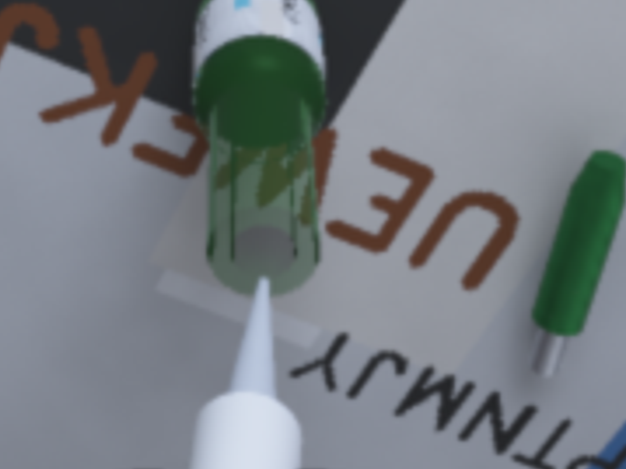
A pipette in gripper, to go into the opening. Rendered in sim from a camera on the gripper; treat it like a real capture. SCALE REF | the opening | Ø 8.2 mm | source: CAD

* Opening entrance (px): (263, 252)
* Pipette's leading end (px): (263, 282)
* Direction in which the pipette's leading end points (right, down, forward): [0.13, -0.42, 0.90]
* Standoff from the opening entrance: 6 mm
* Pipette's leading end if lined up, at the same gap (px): (264, 280)
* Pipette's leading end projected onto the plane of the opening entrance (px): (262, 253)

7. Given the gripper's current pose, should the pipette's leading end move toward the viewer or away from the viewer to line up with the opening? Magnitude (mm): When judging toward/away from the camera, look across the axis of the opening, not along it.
0 mm

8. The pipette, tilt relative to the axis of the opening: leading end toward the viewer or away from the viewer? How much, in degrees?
Away, 6 degrees

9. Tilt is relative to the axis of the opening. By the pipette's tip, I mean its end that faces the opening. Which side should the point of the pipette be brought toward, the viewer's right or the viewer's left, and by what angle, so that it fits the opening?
The viewer's left, 4°
